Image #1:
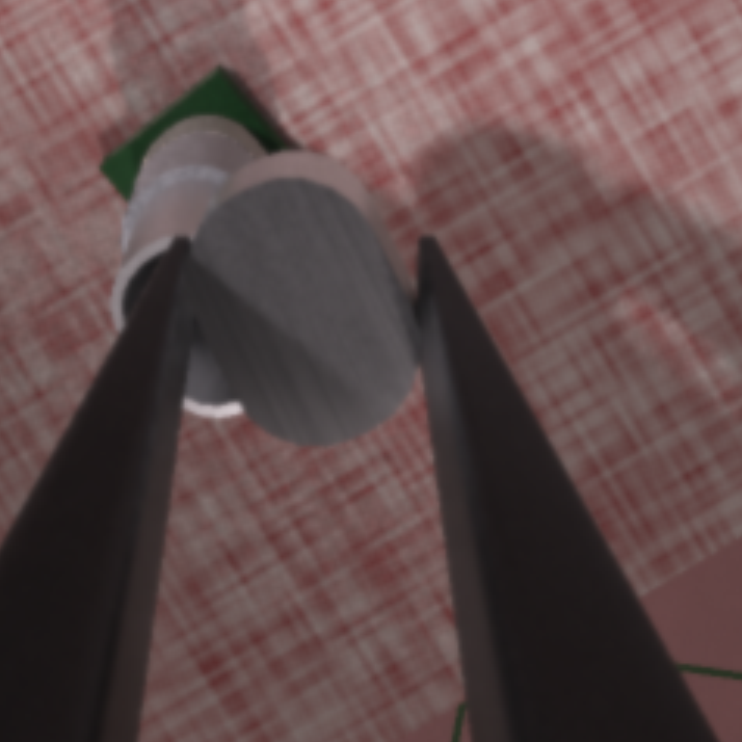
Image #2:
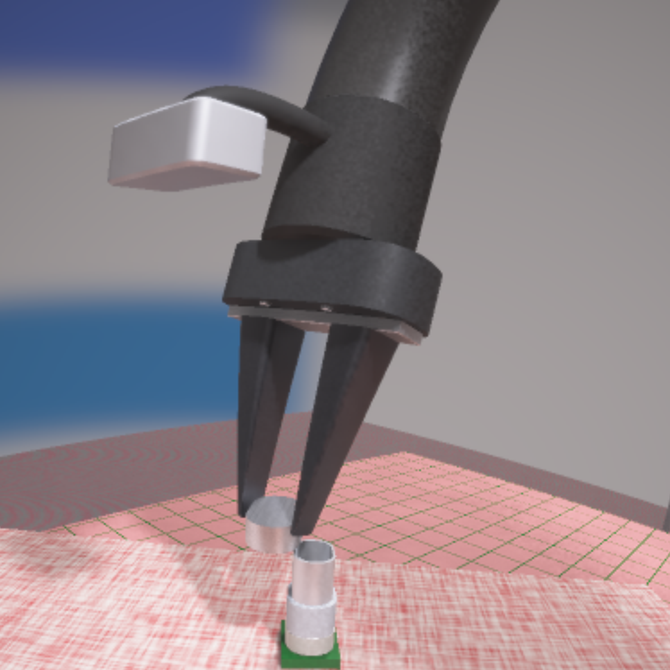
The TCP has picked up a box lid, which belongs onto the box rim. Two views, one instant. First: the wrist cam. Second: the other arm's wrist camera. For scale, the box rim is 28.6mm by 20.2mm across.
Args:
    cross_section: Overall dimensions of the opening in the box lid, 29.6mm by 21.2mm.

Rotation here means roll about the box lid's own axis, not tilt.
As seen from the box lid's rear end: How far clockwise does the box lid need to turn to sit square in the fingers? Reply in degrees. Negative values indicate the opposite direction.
26.9
